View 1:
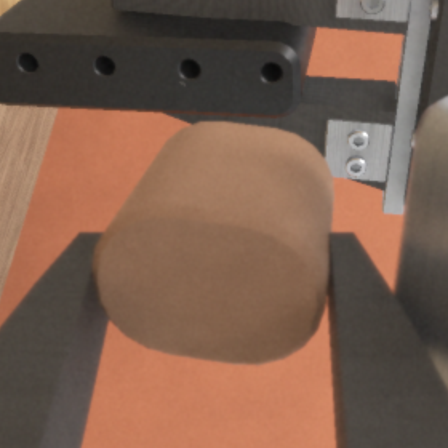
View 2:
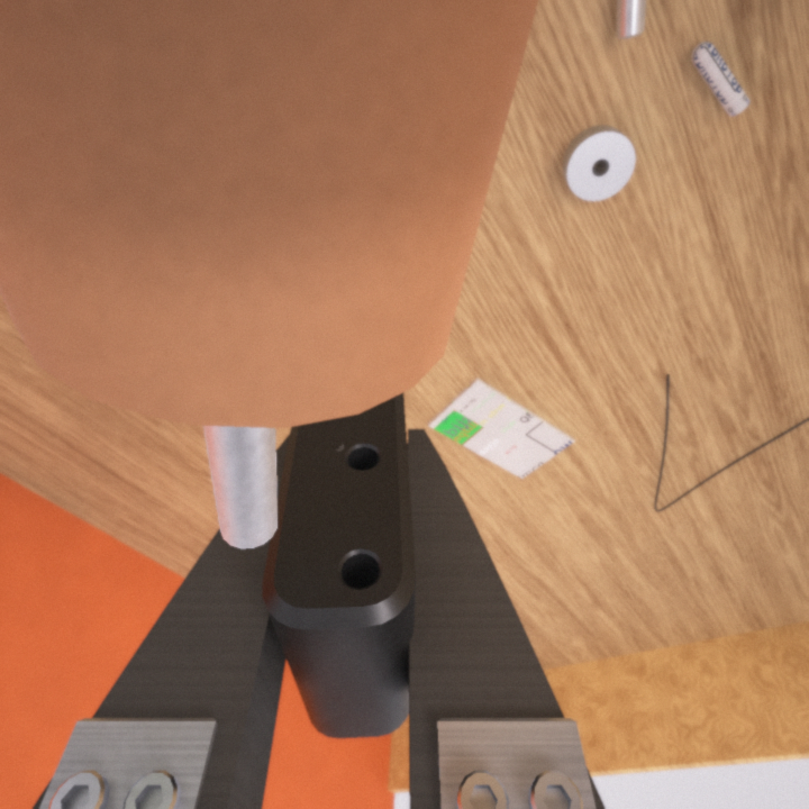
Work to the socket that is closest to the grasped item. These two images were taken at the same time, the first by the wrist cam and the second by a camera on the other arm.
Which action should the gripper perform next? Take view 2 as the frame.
Tilt the grasped item's rear end 8° left and 3° away from the camera, pivoting on its tip. Roll it 5° counterclockwise, as seen from its rear end. Shift the grasped item 8.0 mm right and 8.3 mm away from the camera. Then push it straight in.
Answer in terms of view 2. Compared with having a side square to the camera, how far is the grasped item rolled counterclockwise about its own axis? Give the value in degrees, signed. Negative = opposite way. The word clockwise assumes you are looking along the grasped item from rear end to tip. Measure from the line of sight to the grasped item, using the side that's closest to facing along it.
-14
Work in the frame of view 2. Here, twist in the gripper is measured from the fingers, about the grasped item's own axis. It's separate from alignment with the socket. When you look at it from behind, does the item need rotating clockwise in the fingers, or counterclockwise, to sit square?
counterclockwise
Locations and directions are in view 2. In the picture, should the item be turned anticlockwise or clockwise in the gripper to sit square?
anticlockwise
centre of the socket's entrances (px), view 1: x=230, y=71
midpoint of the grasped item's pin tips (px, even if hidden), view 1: x=256, y=149
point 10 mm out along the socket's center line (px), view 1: x=221, y=90
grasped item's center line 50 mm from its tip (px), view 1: x=209, y=282
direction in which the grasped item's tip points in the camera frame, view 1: [0.11, -0.41, 0.91]
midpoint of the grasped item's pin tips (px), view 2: x=278, y=441
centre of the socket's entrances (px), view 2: x=361, y=507
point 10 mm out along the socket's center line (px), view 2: x=357, y=458
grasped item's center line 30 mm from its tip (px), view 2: x=271, y=63
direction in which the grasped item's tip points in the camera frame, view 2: [-0.16, 0.72, 0.67]
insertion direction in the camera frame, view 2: [0.00, 0.75, 0.66]
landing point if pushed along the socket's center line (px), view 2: x=309, y=572
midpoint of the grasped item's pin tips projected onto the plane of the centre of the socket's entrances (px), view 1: x=272, y=98
